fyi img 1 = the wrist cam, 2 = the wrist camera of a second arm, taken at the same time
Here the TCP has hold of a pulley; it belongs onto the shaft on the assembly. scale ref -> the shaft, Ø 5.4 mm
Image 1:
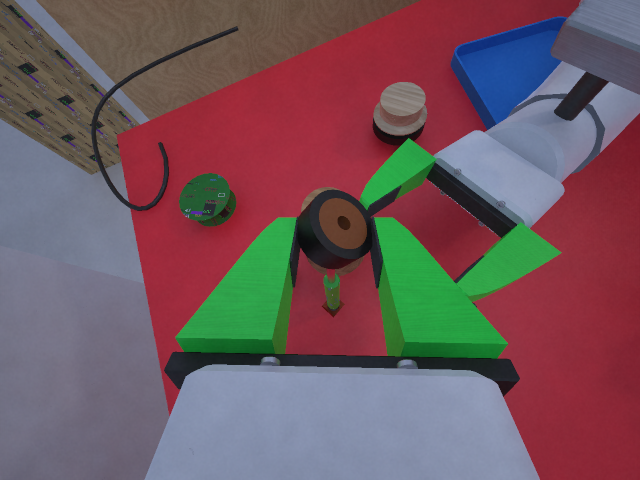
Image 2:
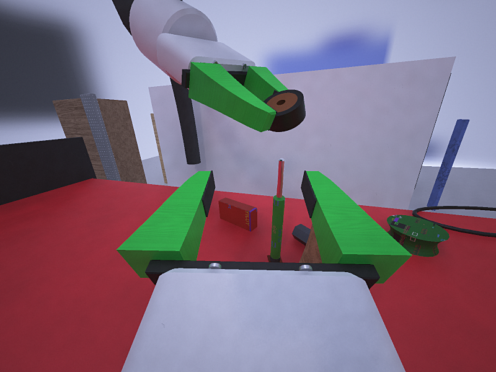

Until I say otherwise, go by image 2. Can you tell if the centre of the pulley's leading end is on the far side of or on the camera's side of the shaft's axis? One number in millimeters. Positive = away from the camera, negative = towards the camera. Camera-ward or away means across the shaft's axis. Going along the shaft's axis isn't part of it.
0.4
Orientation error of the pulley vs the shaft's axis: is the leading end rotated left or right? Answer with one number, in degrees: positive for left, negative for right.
-14
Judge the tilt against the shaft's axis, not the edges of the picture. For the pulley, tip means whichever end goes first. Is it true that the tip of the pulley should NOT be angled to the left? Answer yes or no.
no
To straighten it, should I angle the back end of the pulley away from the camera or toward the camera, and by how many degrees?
Away from the camera, 28 degrees
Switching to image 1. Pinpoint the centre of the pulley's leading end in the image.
(327, 236)
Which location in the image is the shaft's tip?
(330, 261)
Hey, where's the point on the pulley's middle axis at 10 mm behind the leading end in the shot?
(338, 227)
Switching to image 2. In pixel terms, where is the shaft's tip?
(281, 159)
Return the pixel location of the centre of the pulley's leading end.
(284, 119)
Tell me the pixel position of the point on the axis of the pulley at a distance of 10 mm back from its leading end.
(282, 107)
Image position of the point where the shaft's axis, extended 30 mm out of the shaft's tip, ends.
(284, 123)
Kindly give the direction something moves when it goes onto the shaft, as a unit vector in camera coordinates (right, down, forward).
[0.02, 0.89, 0.45]
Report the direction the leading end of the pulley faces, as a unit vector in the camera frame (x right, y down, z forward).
[0.34, 0.57, 0.75]
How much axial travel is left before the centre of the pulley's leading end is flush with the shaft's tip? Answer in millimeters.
33.2 mm
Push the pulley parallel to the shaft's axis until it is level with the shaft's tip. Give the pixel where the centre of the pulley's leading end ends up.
(282, 158)
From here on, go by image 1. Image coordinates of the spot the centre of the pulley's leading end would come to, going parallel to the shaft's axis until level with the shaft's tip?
(329, 261)
